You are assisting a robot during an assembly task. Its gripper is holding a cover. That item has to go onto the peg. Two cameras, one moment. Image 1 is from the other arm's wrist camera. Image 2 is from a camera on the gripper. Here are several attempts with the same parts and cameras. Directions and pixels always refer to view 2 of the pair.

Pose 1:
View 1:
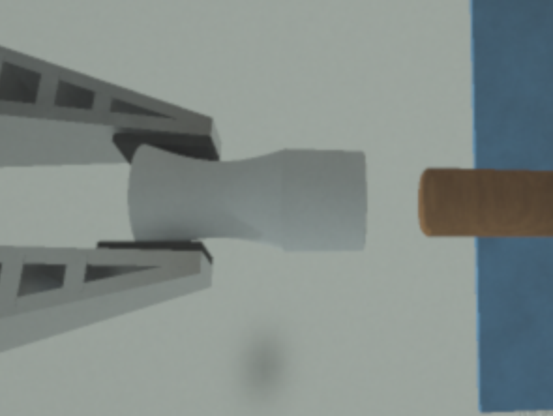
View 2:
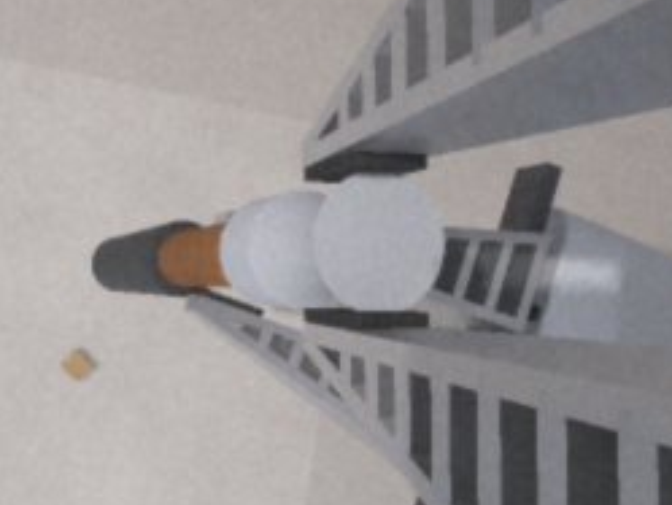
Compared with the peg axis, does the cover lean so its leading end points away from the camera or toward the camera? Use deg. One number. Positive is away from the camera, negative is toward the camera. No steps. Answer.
0

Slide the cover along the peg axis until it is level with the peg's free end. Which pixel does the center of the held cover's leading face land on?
(247, 253)

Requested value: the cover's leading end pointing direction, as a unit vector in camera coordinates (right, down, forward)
[-0.22, 0.02, 0.97]

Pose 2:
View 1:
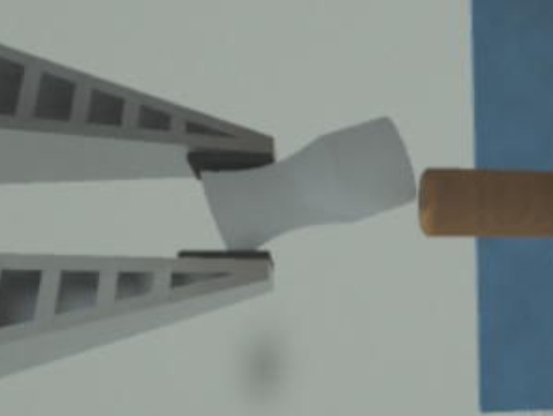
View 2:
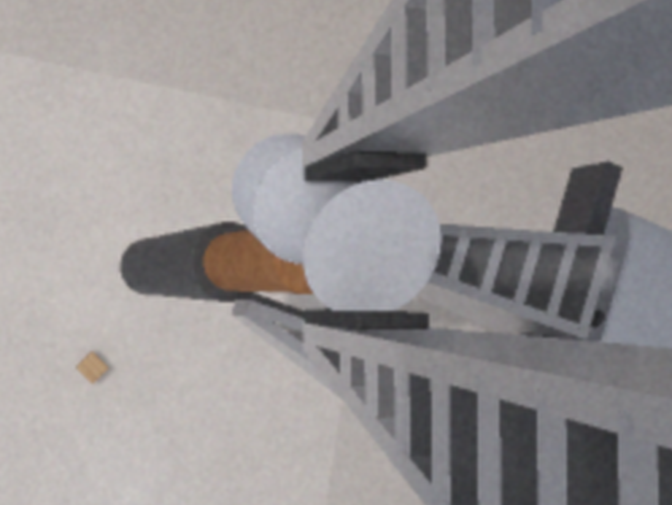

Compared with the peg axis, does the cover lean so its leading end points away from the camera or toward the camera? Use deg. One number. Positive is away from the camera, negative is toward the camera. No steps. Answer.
8

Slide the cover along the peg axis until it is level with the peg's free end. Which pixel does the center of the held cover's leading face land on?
(276, 188)

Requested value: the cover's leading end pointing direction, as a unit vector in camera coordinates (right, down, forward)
[-0.14, -0.31, 0.94]

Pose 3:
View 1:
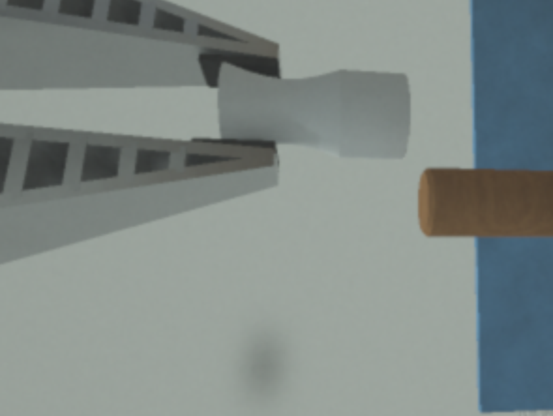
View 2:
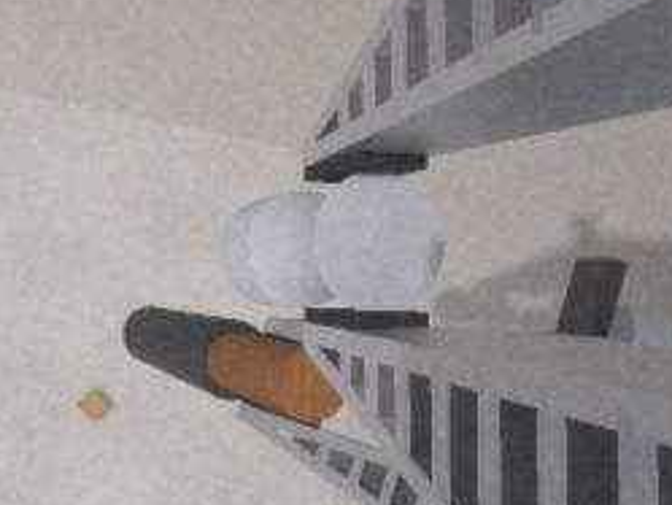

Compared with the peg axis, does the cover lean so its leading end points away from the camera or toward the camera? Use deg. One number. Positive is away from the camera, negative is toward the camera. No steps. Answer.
0

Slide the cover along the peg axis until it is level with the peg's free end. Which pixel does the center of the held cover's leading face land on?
(267, 251)

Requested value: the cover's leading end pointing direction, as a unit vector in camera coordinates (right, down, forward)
[-0.22, 0.02, 0.97]

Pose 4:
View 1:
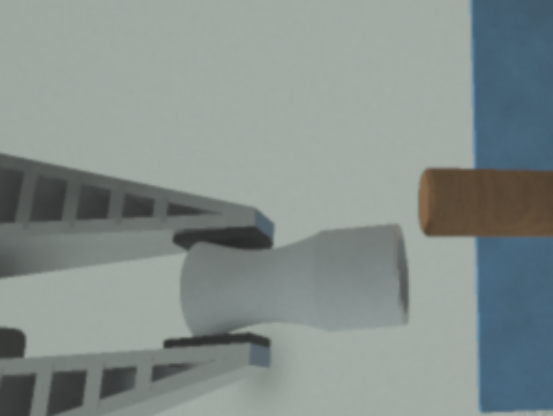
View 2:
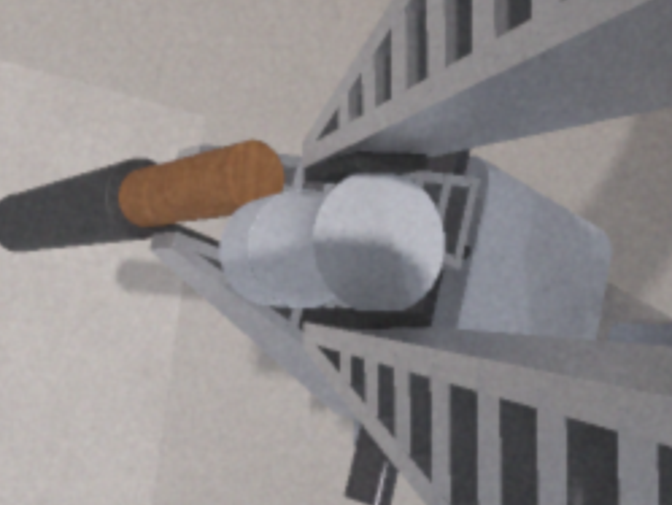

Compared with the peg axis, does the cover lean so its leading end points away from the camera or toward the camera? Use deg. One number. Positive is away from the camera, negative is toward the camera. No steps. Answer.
16

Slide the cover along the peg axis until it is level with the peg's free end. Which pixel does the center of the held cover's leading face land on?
(255, 252)

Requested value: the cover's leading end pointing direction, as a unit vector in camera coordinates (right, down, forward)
[-0.22, 0.02, 0.97]

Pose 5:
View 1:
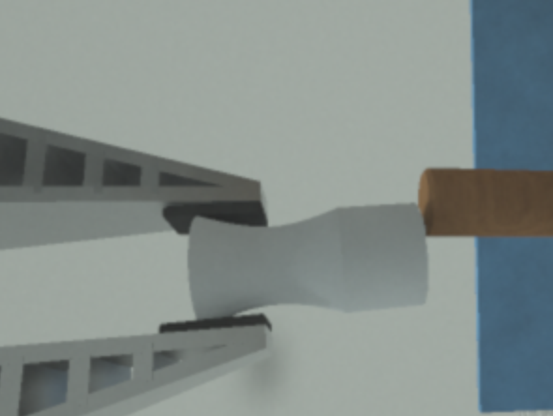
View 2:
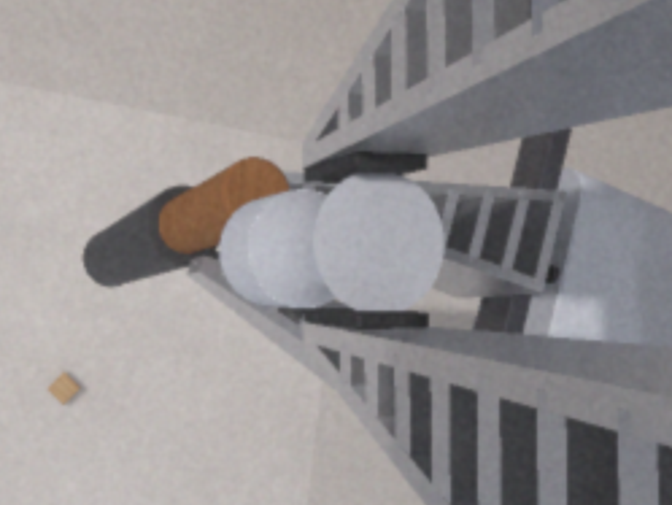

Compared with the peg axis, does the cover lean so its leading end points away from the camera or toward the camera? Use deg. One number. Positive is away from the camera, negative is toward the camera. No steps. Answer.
3

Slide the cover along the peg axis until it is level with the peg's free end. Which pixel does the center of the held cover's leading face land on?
(266, 252)

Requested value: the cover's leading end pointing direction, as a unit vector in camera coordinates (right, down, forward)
[-0.22, 0.02, 0.97]

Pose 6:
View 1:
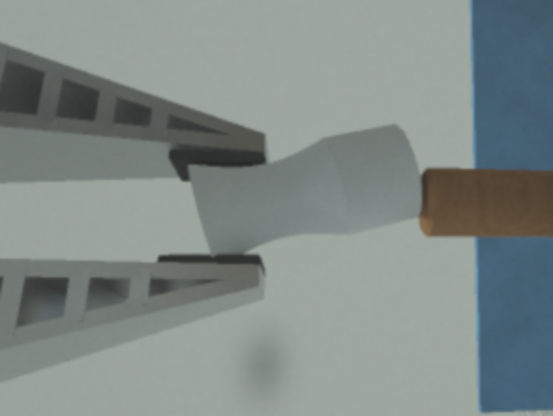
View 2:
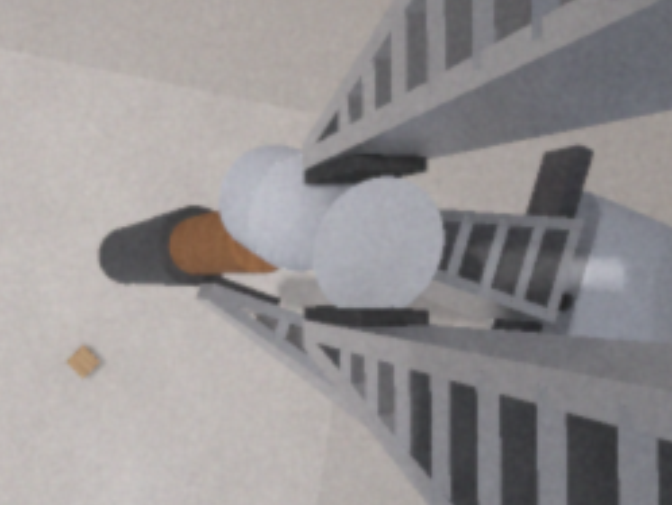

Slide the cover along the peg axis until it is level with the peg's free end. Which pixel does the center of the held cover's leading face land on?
(263, 199)

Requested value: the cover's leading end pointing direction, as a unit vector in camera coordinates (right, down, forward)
[-0.23, -0.25, 0.94]
